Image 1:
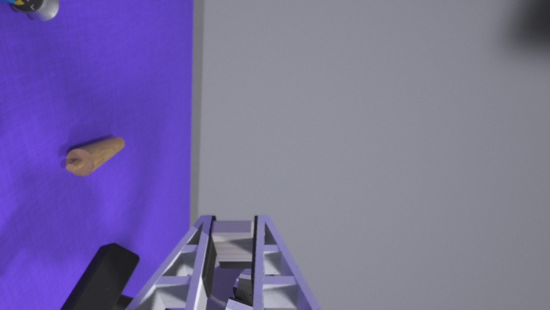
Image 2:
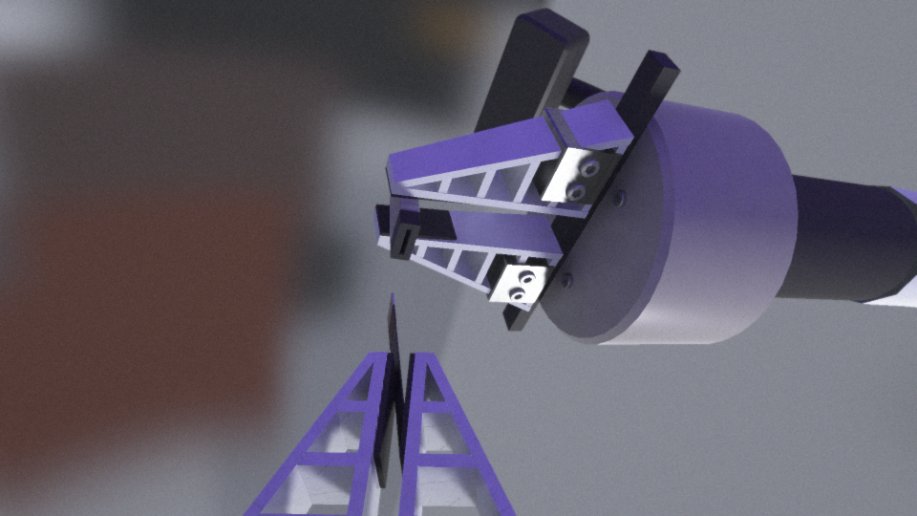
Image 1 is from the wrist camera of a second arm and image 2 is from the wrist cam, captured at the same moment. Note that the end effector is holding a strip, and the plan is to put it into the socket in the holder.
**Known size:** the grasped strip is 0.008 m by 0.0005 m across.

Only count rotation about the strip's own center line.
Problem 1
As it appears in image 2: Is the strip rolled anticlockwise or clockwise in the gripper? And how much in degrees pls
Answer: 11° clockwise
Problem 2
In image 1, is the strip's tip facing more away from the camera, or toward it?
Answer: toward
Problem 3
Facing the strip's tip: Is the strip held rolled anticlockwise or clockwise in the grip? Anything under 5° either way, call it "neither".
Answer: anticlockwise
